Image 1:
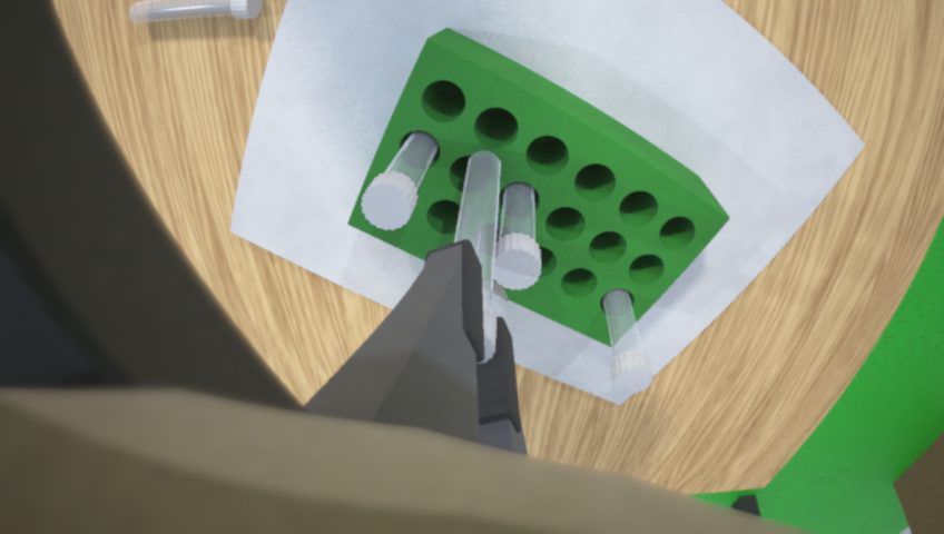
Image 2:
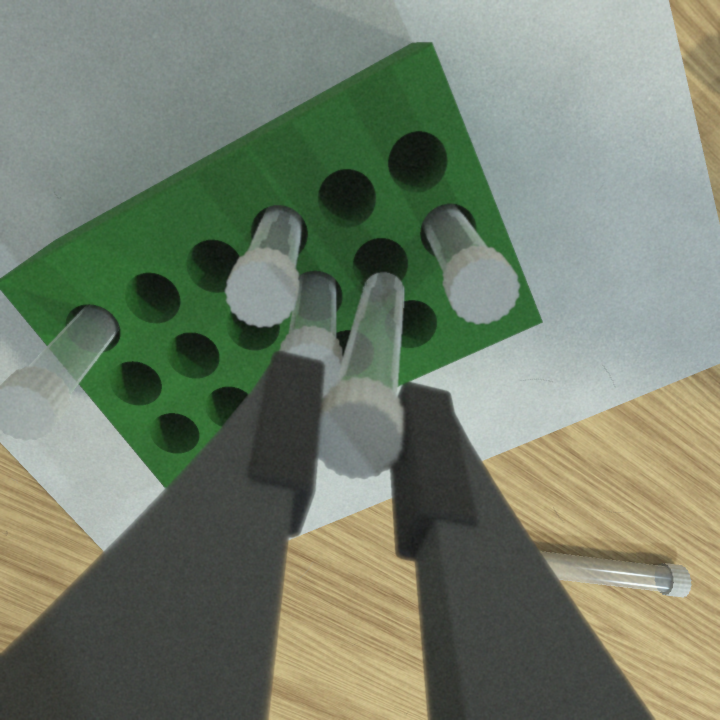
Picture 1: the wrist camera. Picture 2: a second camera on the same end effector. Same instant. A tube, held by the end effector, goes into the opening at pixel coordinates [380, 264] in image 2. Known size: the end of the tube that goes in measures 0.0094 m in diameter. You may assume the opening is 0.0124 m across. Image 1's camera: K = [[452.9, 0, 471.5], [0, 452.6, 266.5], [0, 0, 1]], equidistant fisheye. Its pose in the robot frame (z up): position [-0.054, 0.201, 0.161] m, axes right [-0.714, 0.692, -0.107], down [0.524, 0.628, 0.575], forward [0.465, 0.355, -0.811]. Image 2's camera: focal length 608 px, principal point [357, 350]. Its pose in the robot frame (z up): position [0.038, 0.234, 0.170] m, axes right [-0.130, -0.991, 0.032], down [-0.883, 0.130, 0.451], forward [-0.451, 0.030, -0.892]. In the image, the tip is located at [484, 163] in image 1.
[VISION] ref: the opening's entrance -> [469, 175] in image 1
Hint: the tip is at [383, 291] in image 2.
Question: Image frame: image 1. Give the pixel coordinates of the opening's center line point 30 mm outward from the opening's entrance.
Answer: [455, 225]

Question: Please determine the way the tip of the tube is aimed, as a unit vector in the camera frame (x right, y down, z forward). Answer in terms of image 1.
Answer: [0.08, -0.68, 0.72]

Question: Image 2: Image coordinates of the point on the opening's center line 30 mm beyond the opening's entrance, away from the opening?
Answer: [391, 318]

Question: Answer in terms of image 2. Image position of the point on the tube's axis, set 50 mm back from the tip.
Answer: [366, 389]

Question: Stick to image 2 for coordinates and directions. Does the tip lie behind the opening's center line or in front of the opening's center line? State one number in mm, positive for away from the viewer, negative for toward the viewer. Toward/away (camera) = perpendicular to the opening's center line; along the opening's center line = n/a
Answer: 6.0

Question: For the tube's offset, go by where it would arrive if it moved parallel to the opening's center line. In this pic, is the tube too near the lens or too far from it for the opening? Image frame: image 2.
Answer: Too far

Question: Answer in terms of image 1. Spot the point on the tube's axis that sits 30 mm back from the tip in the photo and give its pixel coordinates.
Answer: [476, 227]

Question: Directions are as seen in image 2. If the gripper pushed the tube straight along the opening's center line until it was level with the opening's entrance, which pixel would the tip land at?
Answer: [383, 289]

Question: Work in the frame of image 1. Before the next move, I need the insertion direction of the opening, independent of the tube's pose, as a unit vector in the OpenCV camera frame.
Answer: [0.11, -0.58, 0.81]

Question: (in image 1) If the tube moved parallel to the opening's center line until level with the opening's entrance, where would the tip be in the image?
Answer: [484, 162]

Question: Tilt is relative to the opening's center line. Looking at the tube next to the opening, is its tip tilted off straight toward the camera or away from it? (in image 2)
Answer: Its tip is tilted off away from the camera.

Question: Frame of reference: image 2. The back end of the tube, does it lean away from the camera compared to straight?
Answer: No
